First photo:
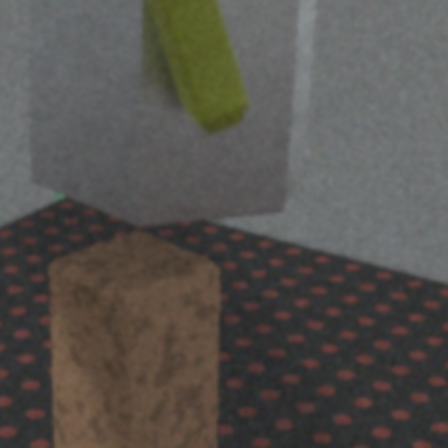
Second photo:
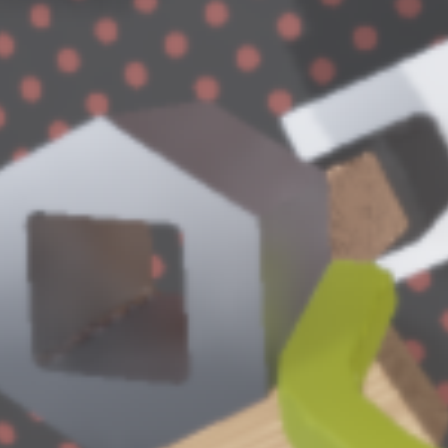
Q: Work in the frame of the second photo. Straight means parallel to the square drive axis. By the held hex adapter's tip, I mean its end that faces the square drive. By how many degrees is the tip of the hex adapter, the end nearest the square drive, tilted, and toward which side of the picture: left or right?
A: 4° to the left
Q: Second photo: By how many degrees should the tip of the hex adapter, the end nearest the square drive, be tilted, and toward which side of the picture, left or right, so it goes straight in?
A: 4° to the right
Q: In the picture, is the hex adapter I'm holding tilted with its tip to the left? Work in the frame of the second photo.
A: Yes
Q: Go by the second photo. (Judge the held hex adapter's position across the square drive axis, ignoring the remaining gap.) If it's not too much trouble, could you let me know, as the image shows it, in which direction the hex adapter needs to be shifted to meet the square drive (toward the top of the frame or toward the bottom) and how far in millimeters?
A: Toward the bottom of the frame, 4.6 mm
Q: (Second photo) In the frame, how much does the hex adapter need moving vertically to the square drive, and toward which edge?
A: 4.6 mm, toward the bottom edge
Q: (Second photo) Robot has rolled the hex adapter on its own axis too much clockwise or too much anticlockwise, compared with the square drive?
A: clockwise
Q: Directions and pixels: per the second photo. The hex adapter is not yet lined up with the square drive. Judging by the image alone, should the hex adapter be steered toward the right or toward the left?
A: Toward the right
